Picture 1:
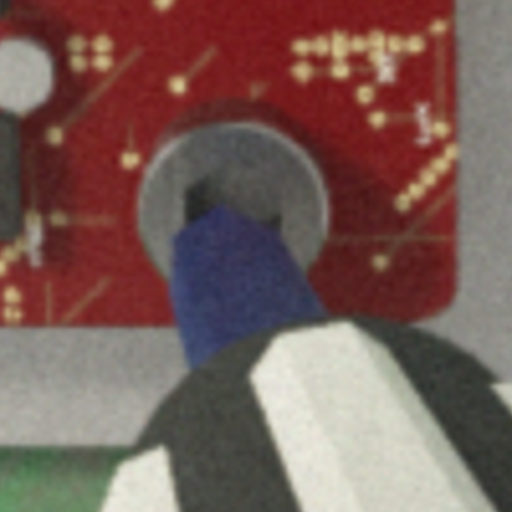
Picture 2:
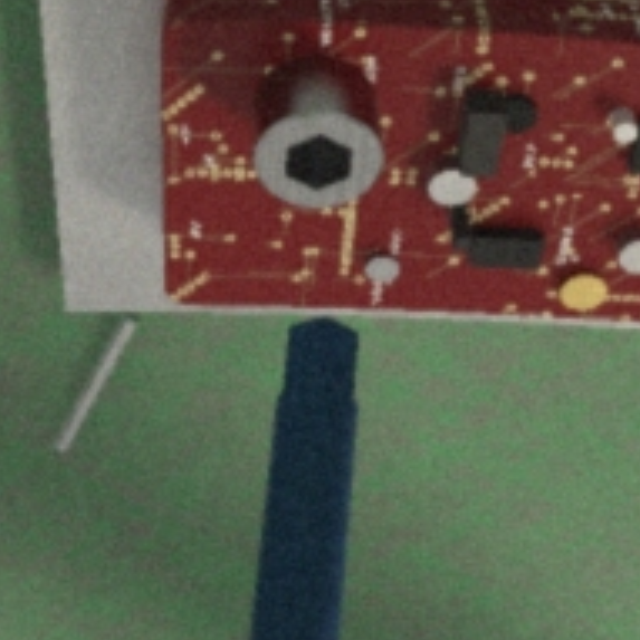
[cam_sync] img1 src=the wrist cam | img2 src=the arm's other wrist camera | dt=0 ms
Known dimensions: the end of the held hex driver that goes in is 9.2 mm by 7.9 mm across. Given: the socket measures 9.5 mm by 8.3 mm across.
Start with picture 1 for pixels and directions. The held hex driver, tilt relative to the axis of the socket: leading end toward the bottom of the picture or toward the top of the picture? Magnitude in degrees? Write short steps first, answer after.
Leading end at [225, 263]
50 mm back along its center line: [295, 430]
If it were straight, that would be at [199, 499]
The difference has a component of 66.9 px toward the top of the picture
At about 17.63 px/mm, that's 66.9 / 17.63 = 3.8 mm
Its tail end leans asin(3.8 / 50) = 4° that way, so its leading end points toward the bottom of the picture
=> 4° down
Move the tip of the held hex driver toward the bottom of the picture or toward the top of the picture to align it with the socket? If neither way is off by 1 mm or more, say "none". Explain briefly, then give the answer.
Leading end at [225, 263], socket at [232, 215]
Gap along the axis ≈ 27.6 mm
Pushed straight in, it lands at [233, 181]
Its miss has a component of 34.0 px toward the top of the picture
Scale that way ≈ 11.42 px/mm
Offset = 34.0 / 11.42 = 3.0 mm
=> down
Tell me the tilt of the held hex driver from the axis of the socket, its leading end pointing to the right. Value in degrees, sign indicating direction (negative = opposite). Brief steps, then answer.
Leading end at [225, 263]
50 mm back along its center line: [295, 430]
If it were straight, that would be at [199, 499]
The difference has a component of 95.0 px to the right
At about 19.03 px/mm, that's 95.0 / 19.03 = 5.0 mm
Its tail end leans asin(5.0 / 50) = 6° that way, so its leading end points to the left
=> -6
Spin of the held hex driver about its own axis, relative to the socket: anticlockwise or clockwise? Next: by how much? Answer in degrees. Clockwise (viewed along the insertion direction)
1° anticlockwise
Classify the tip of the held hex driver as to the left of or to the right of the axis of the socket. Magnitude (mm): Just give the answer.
0.1 mm right
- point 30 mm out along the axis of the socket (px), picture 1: [222, 311]
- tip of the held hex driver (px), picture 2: [323, 337]
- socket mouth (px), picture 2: [318, 162]
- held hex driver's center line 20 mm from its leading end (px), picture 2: [310, 480]
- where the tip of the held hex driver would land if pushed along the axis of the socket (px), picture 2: [315, 180]
